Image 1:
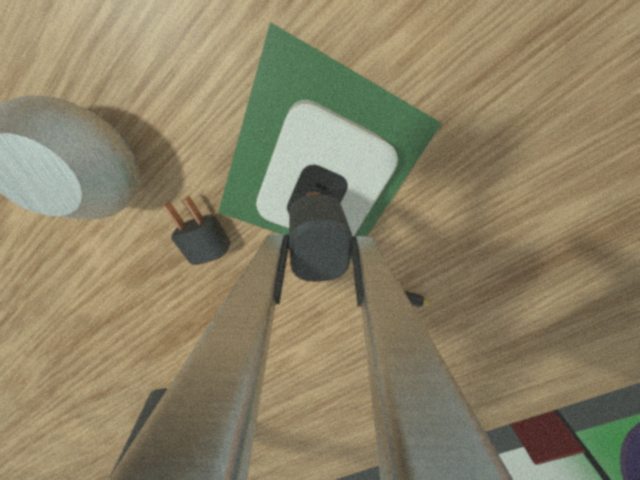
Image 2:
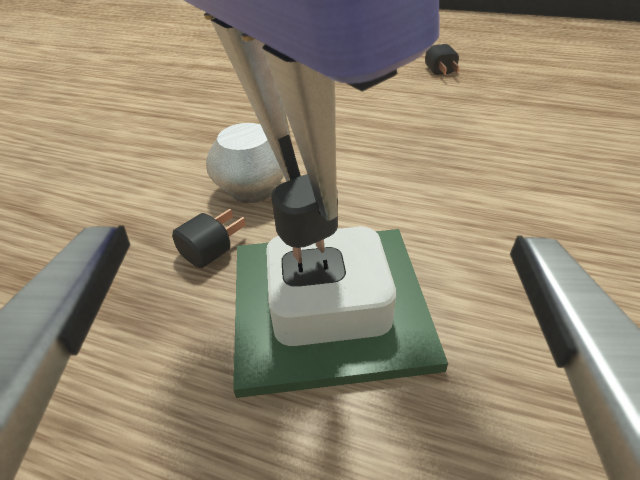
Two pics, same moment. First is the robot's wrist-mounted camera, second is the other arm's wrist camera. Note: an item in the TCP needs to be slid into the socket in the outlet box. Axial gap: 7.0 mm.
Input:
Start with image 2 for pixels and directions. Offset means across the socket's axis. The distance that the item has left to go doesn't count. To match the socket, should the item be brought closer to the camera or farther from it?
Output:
Closer
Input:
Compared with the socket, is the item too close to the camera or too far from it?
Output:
Too far
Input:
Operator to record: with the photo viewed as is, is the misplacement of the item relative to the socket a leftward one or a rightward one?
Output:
Leftward
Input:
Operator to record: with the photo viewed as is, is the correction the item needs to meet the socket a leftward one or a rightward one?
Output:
Rightward
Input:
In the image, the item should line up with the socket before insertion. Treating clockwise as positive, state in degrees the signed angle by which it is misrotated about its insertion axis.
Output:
-24°
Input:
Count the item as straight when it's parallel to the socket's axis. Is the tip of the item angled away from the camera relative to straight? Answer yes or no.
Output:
yes
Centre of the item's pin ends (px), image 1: (313,205)
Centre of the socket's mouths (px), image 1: (316,198)
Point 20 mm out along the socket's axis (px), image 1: (318,216)
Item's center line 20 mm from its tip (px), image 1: (316,226)
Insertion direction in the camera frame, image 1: [-0.06, -0.55, 0.83]
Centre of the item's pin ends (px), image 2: (308,254)
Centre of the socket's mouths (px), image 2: (313,266)
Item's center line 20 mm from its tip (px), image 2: (306,224)
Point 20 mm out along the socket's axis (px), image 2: (311,236)
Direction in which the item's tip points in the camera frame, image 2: [0.03, 0.71, 0.71]
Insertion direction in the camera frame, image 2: [0.04, 0.74, 0.68]
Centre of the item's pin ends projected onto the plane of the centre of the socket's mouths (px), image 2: (309,264)
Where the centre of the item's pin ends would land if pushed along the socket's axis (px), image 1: (312,199)
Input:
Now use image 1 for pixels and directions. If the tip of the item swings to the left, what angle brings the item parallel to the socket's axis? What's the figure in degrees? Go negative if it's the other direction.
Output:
-2
